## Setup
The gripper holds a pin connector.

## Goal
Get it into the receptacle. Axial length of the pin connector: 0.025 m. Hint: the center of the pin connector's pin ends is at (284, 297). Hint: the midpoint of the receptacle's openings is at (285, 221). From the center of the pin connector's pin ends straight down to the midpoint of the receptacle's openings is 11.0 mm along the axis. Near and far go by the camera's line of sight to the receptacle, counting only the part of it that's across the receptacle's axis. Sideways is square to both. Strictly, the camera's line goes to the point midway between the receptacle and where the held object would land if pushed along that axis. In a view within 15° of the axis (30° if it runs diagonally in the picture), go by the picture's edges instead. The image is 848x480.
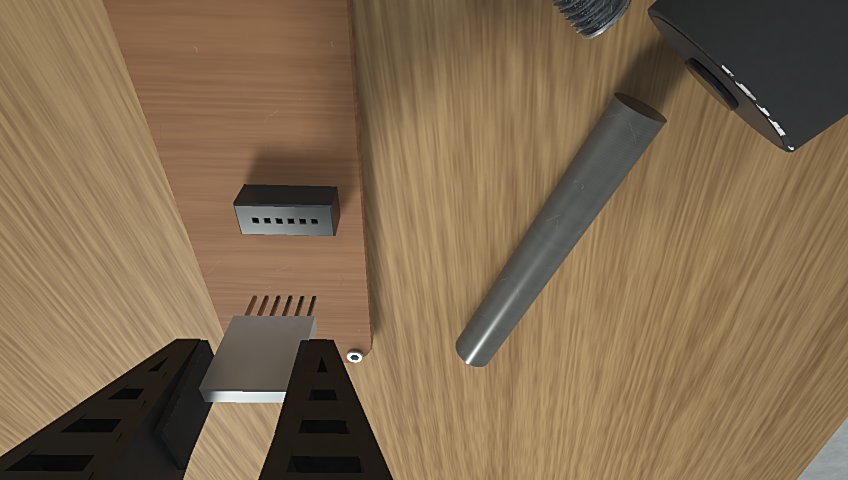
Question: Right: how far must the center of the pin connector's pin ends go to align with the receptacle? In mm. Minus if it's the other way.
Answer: -5.5
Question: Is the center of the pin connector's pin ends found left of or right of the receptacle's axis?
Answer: right
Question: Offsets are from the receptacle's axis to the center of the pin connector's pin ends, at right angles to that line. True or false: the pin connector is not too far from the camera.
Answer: False
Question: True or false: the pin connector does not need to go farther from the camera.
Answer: True
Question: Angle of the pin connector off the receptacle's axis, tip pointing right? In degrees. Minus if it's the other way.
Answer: 1
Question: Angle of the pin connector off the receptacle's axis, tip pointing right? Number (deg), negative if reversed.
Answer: 1
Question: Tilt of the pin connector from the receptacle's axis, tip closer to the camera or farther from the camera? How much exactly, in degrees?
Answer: farther, 2°
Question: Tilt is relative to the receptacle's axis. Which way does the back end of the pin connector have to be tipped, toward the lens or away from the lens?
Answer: Away from the lens
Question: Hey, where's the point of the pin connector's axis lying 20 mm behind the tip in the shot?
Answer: (256, 373)
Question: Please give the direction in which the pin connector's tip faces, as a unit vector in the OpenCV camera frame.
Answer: [0.01, -0.59, 0.81]
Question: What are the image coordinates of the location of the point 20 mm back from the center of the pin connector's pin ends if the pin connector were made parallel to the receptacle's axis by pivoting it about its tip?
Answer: (258, 376)
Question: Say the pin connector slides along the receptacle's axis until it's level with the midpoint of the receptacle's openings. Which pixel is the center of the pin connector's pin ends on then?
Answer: (296, 263)
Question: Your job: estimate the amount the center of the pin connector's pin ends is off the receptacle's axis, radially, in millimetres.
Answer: 12.0 mm
